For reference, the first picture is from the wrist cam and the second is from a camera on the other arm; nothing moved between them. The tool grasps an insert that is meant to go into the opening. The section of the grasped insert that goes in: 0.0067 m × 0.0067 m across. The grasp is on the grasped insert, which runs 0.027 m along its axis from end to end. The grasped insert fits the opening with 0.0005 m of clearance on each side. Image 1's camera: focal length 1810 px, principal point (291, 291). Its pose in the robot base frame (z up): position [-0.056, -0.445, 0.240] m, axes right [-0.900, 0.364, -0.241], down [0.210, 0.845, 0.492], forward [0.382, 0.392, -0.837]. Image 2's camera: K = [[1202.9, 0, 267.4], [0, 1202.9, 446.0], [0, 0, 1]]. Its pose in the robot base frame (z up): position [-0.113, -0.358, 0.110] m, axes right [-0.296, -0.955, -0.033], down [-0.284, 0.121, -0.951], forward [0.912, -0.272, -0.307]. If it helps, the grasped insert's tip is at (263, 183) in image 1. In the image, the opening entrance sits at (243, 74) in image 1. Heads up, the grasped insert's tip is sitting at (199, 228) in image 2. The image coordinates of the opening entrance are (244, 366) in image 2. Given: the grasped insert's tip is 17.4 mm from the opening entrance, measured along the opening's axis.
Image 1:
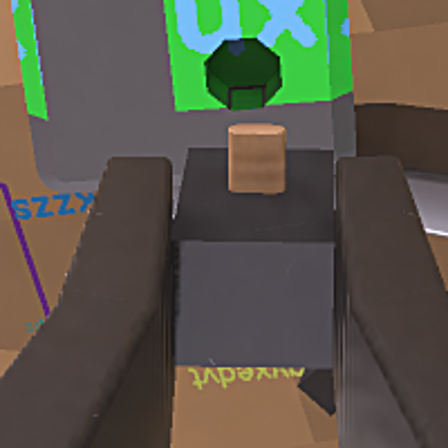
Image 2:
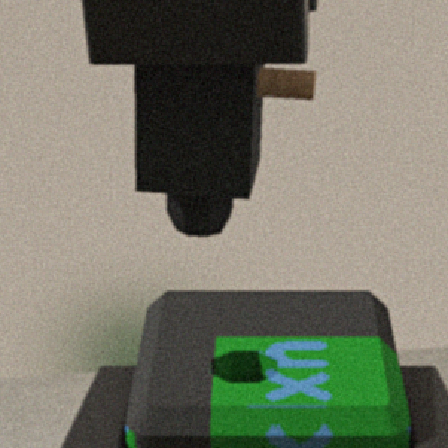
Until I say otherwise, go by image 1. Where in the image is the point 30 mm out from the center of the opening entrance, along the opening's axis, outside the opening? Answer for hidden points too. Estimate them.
(237, 196)

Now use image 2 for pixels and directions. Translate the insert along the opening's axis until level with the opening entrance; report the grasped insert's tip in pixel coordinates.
(204, 374)

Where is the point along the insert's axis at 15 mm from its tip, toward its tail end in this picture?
(202, 83)

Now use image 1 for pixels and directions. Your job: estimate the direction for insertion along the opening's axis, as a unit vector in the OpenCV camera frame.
[-0.01, -0.46, 0.89]

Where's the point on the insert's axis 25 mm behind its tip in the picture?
(253, 294)

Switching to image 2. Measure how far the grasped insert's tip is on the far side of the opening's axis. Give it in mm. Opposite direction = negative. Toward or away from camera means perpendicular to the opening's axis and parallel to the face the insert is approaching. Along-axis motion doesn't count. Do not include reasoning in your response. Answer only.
-2

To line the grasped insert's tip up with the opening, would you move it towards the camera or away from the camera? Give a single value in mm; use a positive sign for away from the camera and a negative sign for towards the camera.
2

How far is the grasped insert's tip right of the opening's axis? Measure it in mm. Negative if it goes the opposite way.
-5

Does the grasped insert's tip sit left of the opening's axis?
yes

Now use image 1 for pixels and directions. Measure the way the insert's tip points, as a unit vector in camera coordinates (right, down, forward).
[0.02, -0.42, 0.91]

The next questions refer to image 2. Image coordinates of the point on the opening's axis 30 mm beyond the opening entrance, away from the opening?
(241, 103)

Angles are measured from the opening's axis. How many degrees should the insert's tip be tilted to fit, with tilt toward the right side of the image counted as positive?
2.8°

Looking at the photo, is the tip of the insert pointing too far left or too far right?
It's pointing too far left.

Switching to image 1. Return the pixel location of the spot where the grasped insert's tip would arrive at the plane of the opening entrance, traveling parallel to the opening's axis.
(264, 114)

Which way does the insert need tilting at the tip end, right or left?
Left

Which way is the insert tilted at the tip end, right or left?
Right
